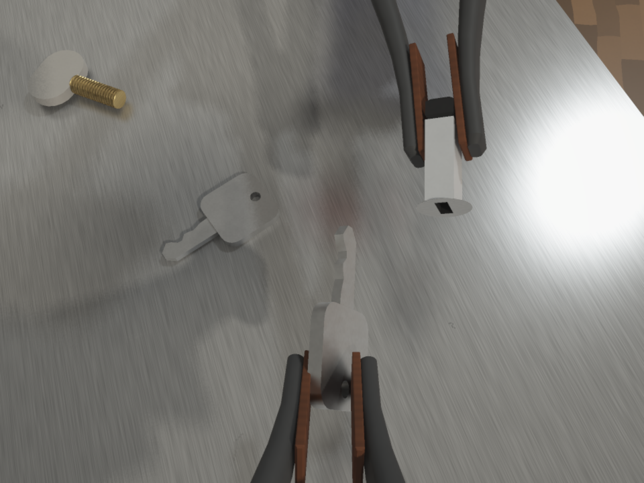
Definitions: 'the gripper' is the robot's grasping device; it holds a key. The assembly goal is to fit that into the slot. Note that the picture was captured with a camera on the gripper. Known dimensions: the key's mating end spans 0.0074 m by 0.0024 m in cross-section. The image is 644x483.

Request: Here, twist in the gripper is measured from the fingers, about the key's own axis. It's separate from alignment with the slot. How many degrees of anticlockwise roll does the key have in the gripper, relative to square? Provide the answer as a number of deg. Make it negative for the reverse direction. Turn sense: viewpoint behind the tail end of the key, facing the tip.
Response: 28
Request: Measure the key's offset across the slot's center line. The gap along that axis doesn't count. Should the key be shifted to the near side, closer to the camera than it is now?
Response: Yes
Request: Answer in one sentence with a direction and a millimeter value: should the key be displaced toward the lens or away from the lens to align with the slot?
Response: It should be displaced 2 mm toward the lens.
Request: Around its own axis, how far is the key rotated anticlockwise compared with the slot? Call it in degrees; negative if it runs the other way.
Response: 7
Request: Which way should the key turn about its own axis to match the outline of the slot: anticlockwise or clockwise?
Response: Clockwise
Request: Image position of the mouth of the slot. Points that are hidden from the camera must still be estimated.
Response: [444, 208]
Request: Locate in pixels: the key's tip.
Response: [345, 227]
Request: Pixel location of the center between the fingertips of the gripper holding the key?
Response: [331, 369]
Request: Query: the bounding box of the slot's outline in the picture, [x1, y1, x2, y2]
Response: [434, 201, 453, 213]
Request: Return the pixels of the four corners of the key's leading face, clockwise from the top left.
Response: [339, 226], [348, 225], [352, 228], [343, 228]
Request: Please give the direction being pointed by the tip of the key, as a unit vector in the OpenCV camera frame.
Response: [0.05, -0.96, 0.28]
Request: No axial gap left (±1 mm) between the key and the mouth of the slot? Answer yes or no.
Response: No
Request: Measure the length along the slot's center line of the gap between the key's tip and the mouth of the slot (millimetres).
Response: 5 mm
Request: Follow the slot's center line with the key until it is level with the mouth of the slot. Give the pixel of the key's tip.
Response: [346, 209]
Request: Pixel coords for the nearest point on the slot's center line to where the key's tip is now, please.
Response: [444, 226]
